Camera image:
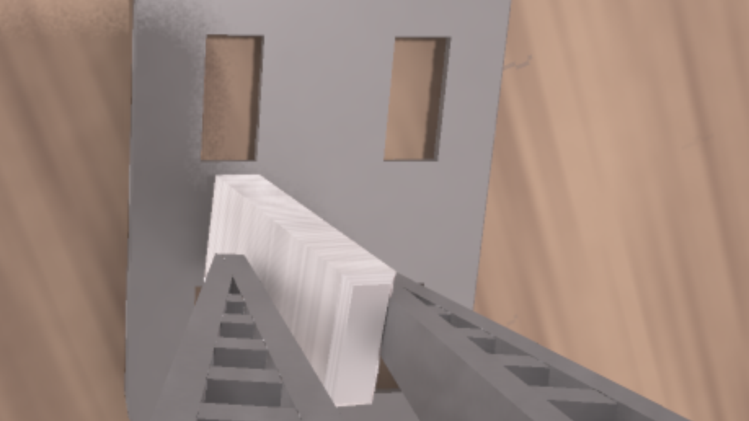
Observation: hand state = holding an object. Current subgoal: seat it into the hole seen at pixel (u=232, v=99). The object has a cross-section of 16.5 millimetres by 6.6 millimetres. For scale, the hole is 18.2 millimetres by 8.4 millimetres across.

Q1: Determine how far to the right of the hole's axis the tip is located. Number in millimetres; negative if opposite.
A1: -0.7
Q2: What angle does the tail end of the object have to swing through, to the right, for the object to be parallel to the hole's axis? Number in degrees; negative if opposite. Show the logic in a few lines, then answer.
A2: Tip at (228, 227)
30 mm back along its center line: (326, 313)
If it were straight, that would be at (283, 294)
The difference has a component of 45.6 px to the right
At about 8.33 px/mm, that's 45.6 / 8.33 = 5.5 mm
Its tail end leans asin(5.5 / 30) = 11° that way, so its tip points to the left
Answer: -11
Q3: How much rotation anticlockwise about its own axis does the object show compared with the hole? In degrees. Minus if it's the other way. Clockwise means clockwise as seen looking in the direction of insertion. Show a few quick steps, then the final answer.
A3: Across its tip, its midline runs from (222, 273) to (234, 179)
Matched to the hole, that would run from (224, 273) to (232, 179)
So it's rolled about 2° clockwise
Answer: -2
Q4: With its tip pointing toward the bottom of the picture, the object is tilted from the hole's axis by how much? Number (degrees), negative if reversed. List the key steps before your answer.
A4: Tip at (228, 227)
30 mm back along its center line: (326, 313)
If it were straight, that would be at (283, 294)
The difference has a component of 21.9 px toward the bottom of the picture
At about 8.06 px/mm, that's 21.9 / 8.06 = 2.7 mm
Its tail end leans asin(2.7 / 30) = 5° that way, so its tip points toward the top of the picture
Answer: -5
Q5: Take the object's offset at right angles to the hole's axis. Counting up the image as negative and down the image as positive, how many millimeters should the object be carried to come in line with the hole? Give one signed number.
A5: -18.1 mm
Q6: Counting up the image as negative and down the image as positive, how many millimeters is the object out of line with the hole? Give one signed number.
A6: +18.1 mm
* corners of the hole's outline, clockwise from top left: (206, 34), (264, 35), (257, 161), (200, 162)
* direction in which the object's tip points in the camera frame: [-0.28, -0.35, 0.90]
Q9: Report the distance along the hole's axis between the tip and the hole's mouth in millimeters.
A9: Can't tell exactly from nearly end-on: roughly 0 to 6 mm. A look from the side would settle it.
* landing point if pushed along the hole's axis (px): (223, 221)
